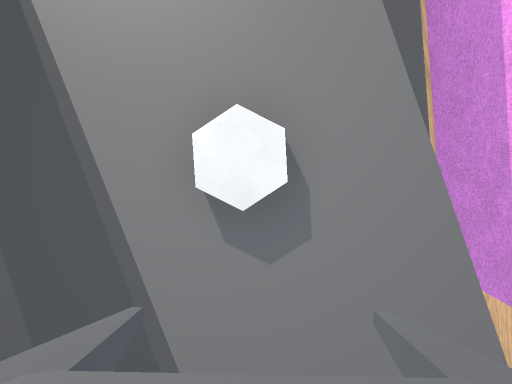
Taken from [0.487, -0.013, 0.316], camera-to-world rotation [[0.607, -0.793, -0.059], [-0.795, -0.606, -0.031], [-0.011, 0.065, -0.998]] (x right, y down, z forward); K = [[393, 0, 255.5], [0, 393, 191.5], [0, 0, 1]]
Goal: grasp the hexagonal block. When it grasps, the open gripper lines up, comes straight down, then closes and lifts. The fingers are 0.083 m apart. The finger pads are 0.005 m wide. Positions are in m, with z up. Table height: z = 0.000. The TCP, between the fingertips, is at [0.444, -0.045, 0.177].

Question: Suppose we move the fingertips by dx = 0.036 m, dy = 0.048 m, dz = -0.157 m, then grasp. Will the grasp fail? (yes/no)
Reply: no

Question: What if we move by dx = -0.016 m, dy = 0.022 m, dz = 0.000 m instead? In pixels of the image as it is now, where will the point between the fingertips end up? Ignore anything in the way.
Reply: [183, 312]

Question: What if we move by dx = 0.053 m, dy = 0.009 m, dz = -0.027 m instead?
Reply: [318, 180]
